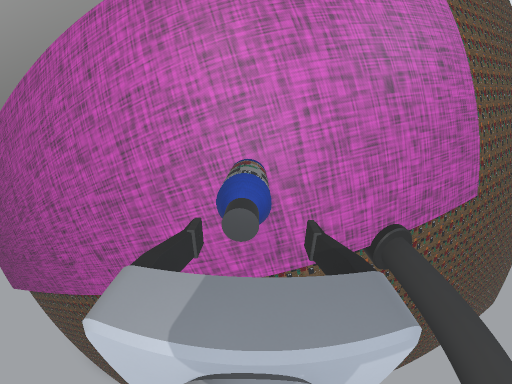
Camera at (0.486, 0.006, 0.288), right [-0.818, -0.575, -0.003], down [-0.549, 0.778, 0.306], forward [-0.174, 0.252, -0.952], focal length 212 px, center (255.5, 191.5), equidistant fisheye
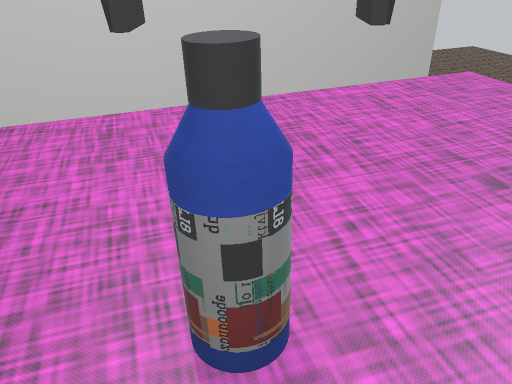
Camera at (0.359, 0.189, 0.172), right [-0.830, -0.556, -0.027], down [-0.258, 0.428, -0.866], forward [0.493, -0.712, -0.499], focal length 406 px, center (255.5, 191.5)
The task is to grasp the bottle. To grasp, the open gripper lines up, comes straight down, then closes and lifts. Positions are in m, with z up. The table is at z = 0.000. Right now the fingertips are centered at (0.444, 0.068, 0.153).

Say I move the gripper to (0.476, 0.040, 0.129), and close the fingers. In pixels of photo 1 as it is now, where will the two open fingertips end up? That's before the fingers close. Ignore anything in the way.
(193, 169) and (290, 171)

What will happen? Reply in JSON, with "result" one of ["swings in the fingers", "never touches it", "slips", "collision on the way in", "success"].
{"result": "never touches it"}

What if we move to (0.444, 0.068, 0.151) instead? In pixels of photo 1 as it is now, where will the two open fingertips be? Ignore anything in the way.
(203, 229) and (304, 231)

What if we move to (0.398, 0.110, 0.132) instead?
(228, 276) and (307, 276)

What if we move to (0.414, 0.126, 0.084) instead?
(214, 251) and (280, 253)

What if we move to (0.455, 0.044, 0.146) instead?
(207, 194) and (312, 197)

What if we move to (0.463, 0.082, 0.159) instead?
(171, 234) and (274, 238)

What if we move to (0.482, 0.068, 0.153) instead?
(160, 203) and (264, 206)

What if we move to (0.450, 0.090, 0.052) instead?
(208, 202) and (271, 203)

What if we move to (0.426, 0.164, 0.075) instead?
(194, 261) and (253, 265)
